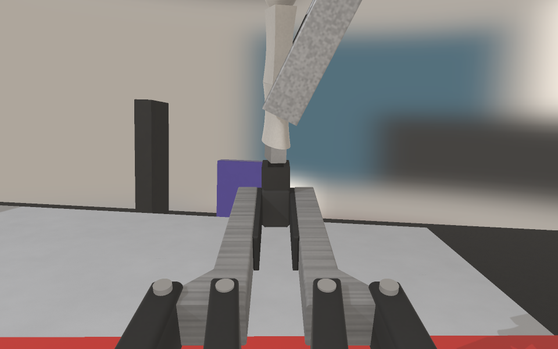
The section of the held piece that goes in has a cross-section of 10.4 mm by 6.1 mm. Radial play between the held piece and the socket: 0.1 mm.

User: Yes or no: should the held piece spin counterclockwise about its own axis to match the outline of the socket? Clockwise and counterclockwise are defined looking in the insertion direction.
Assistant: no
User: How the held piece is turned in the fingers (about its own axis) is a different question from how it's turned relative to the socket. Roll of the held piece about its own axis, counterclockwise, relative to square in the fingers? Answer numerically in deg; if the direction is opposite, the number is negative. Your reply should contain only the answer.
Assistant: 15
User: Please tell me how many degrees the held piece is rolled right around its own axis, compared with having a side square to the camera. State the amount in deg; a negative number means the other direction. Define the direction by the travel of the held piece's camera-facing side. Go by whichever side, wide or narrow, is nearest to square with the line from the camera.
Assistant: 15
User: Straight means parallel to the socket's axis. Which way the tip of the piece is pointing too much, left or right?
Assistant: It points too much to the left.
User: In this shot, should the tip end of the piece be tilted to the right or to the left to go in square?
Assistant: It should be tilted to the right.
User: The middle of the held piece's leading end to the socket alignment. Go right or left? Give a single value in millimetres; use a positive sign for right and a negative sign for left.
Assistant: 0.3
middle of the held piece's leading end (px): (275, 160)
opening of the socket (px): (275, 164)
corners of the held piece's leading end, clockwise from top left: (265, 157), (278, 156), (285, 163), (270, 163)
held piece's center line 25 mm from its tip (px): (277, 95)
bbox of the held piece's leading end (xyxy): [265, 156, 285, 163]
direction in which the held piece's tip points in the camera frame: [-0.03, 0.96, 0.28]
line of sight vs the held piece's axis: 76 deg
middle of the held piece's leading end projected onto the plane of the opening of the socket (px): (275, 163)
